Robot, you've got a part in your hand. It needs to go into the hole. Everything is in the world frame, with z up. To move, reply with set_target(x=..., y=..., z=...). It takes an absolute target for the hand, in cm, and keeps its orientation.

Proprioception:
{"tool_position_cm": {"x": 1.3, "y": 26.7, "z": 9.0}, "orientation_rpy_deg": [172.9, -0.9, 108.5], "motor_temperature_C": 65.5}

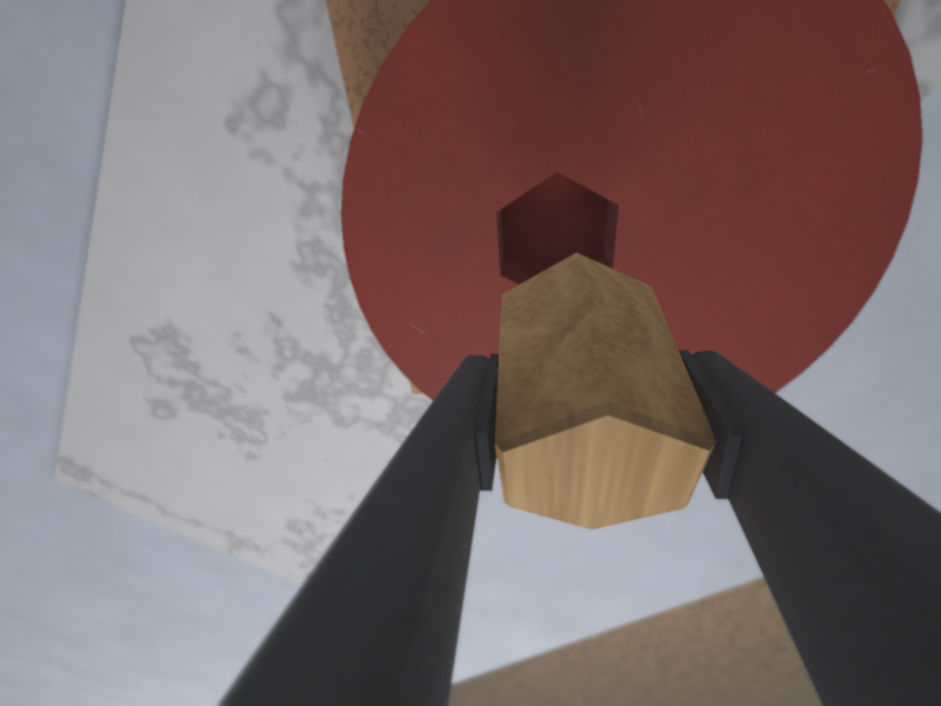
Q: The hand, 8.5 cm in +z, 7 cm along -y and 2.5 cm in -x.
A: set_target(x=-1.2, y=19.7, z=17.5)
